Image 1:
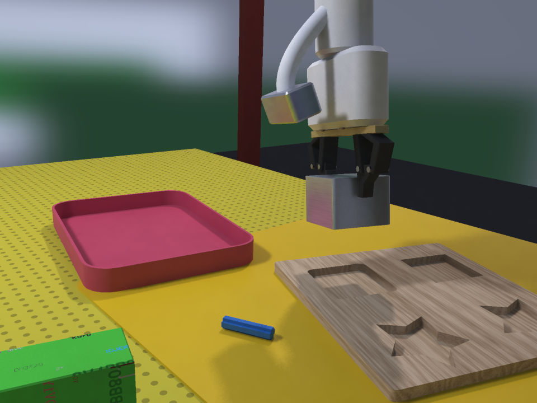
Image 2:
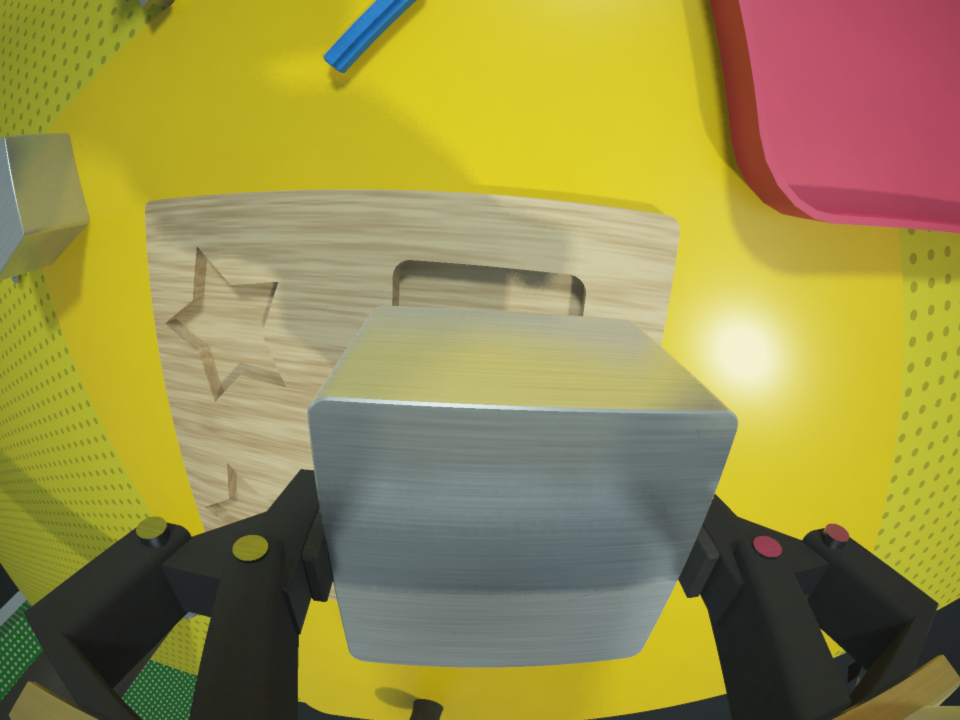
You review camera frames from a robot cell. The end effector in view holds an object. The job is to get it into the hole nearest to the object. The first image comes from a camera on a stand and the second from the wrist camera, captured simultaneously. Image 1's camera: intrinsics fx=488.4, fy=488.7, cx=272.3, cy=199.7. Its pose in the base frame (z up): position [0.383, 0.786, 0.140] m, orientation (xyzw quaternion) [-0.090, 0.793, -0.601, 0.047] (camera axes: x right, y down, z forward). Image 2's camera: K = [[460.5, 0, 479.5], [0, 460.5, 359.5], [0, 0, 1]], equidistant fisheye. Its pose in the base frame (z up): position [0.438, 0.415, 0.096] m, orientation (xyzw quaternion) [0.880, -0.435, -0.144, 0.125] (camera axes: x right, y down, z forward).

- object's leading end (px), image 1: (346, 222)
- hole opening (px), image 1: (350, 279)
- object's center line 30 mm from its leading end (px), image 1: (346, 186)
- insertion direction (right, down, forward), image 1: [-0.03, 0.96, 0.27]
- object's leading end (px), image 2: (497, 432)
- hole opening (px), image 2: (481, 359)
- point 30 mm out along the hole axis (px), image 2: (464, 401)
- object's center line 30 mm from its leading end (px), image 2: (511, 530)
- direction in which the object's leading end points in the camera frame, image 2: [-0.04, -0.36, 0.93]
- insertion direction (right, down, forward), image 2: [0.14, -0.35, 0.93]
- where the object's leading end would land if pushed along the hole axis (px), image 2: (514, 355)
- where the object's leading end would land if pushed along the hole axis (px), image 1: (342, 275)

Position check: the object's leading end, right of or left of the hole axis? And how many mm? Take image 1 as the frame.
left, 7.3 mm

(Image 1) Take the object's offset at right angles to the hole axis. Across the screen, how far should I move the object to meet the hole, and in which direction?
7.3 mm to the right

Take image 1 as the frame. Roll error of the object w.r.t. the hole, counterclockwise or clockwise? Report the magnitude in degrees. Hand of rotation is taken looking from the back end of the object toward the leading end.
0°

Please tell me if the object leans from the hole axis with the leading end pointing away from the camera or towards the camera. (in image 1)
towards

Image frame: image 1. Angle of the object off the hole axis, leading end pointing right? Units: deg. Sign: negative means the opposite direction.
5

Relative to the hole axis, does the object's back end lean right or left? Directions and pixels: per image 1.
left

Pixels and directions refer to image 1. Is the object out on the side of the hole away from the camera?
Yes

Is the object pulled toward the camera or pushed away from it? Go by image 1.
pushed

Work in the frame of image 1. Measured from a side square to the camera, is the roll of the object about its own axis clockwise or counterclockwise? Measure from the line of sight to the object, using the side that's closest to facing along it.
counterclockwise
